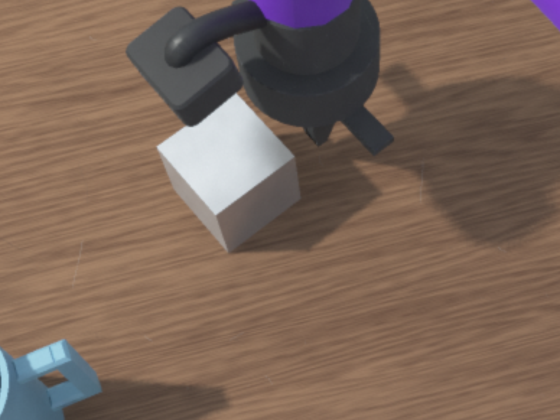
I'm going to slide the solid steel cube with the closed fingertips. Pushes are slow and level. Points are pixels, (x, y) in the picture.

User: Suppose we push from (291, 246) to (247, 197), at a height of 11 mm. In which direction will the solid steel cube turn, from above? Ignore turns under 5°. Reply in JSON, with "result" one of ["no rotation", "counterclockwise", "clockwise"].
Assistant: {"result": "no rotation"}
